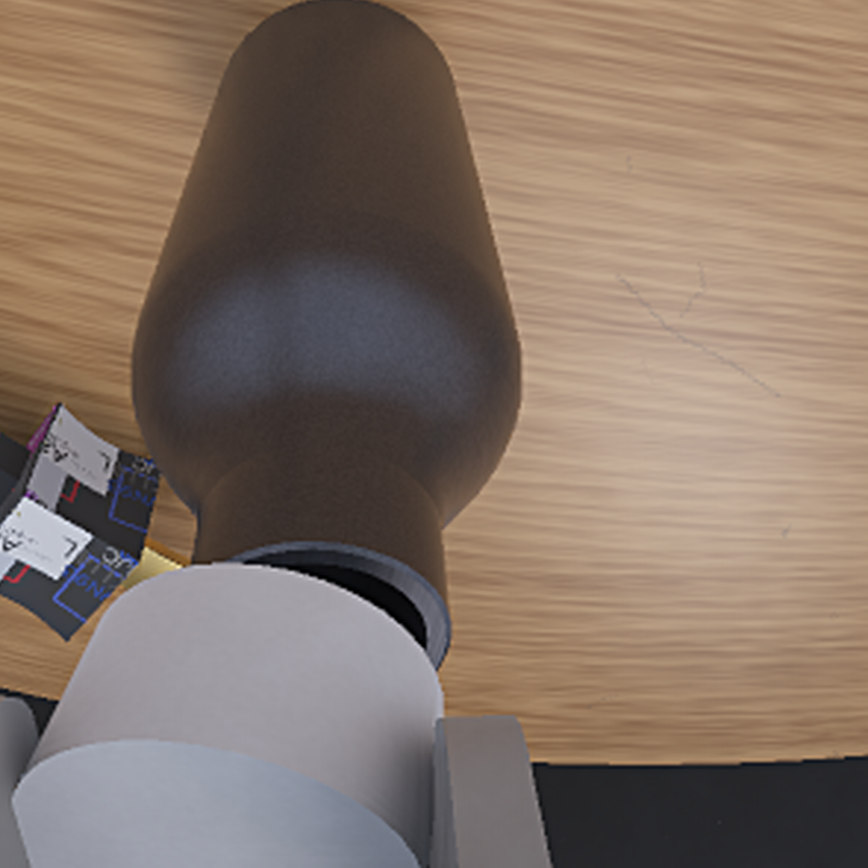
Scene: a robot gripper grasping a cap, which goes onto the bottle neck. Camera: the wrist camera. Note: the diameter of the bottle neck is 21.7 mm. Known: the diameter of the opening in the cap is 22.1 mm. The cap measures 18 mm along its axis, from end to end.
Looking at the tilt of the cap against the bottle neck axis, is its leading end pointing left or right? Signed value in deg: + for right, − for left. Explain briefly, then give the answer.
Leading end at (263, 693)
10 mm back along its center line: (236, 788)
If it were straight, that would be at (254, 796)
The difference has a component of 18.4 px left
At about 14.63 px/mm, that's 18.4 / 14.63 = 1.3 mm
Its rear end leans asin(1.3 / 10) = 7° that way, so its leading end points right
=> +7

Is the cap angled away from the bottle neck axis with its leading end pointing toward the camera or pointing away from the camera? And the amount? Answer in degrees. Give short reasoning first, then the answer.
If it were straight, the cap would be seen about 50° from end-on
It's seen about 47° from end-on
Its rear end leans 50 - 47 = 3° toward the camera, so its leading end points away from the camera
=> away, 3°

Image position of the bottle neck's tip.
(315, 640)

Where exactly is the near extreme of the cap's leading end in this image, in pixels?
(271, 564)

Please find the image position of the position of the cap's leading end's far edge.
(257, 798)

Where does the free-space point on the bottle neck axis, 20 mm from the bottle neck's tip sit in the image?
(307, 842)

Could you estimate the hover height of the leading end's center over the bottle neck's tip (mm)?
6.3 mm

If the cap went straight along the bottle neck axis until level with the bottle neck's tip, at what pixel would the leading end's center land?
(268, 636)

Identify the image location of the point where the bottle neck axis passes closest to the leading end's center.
(313, 698)
